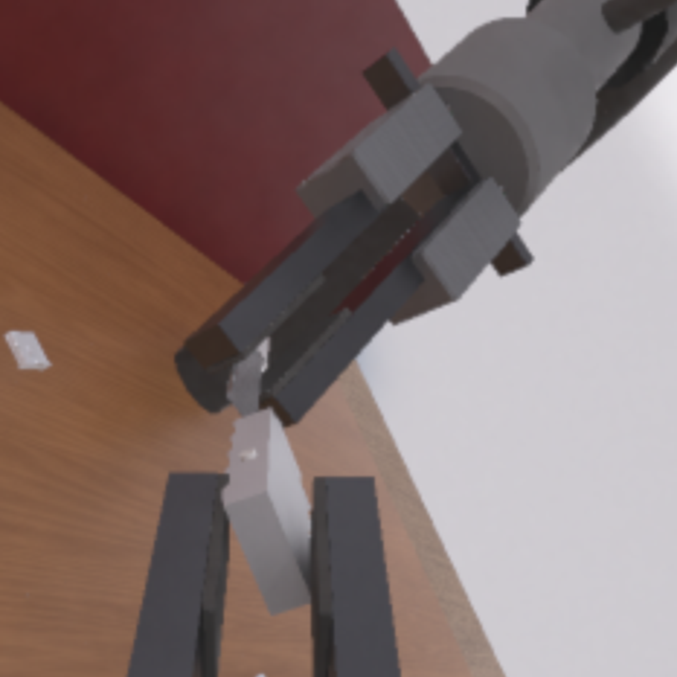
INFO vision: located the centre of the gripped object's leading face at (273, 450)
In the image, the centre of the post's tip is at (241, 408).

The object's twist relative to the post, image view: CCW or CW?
CW
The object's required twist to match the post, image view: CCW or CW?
CCW
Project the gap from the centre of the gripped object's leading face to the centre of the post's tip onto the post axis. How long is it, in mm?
1.4 mm
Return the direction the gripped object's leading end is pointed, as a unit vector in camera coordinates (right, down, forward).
[0.02, -0.32, 0.95]
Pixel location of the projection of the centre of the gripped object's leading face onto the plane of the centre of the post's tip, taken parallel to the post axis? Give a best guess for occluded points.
(273, 448)
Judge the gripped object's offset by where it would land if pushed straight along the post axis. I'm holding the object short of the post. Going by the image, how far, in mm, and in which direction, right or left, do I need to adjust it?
8.9 mm, left
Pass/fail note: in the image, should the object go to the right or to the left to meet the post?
To the left
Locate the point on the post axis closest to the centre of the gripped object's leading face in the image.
(241, 410)
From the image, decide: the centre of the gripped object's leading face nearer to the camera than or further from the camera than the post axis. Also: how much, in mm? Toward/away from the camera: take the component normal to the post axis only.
Further, 9.9 mm
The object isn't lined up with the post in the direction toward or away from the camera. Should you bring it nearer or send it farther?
Nearer
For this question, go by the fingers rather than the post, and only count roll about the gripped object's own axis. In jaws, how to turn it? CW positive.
+22°
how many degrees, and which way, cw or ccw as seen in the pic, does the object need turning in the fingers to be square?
22° cw
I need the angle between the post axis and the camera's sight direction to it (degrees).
18°
